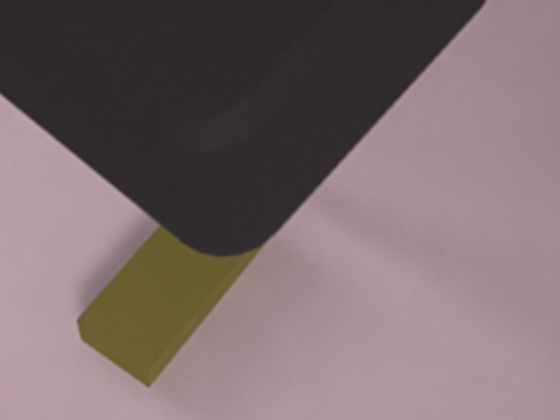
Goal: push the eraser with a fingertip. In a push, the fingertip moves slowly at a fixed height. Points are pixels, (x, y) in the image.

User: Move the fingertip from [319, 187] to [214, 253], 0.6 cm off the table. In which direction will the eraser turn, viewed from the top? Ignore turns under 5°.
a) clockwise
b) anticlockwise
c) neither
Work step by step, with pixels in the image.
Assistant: In the image, it goes mostly left.
The center of mass is at [179, 276].
The push's line passes through the center of mass.
Pushing left, through the center of mass, slides it with almost no turn.
Answer: c
